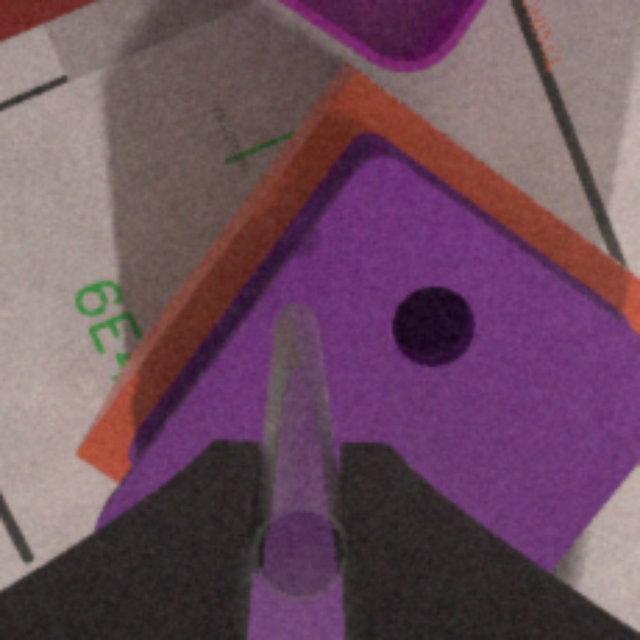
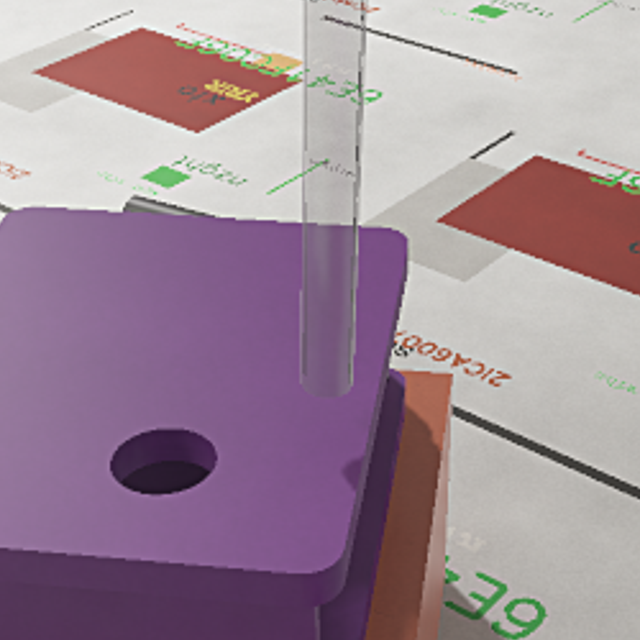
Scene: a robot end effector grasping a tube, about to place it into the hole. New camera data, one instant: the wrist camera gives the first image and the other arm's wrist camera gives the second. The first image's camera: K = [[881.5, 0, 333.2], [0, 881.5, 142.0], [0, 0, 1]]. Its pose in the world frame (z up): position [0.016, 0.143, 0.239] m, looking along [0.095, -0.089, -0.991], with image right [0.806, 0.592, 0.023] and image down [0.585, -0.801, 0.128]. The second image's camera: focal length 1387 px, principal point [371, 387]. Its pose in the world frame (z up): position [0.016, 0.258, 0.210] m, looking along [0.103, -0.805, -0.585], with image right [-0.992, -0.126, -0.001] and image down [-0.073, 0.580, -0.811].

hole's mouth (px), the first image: [433, 326]
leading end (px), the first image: [296, 324]
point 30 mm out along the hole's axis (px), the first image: [462, 397]
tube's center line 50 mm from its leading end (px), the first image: [298, 420]
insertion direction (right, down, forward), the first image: [-0.02, -0.13, 0.99]
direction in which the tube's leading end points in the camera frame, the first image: [-0.05, -0.01, 1.00]
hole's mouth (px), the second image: [163, 460]
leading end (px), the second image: [326, 380]
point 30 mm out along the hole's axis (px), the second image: [142, 274]
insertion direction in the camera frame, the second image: [0.00, 0.81, 0.58]
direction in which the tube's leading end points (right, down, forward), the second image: [-0.04, 0.74, 0.68]
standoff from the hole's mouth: 7.1 mm
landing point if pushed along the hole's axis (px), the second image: [327, 421]
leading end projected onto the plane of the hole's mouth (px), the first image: [296, 310]

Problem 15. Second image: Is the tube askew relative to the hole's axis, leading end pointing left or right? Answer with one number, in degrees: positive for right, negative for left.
-1

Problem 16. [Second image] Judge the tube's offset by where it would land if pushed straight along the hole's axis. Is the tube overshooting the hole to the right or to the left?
right

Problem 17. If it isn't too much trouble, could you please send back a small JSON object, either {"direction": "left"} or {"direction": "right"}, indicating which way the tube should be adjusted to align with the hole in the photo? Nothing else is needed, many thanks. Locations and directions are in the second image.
{"direction": "left"}

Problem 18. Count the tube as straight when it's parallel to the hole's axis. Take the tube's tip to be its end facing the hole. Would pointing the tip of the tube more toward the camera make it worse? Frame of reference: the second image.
No

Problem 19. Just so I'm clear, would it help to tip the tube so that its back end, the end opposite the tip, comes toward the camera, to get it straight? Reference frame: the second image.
No

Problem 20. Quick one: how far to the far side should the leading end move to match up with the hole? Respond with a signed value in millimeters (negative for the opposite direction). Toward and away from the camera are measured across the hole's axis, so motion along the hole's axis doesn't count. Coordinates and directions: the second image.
-6.4

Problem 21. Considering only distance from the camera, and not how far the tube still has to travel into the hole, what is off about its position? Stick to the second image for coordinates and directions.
It is too far from the camera
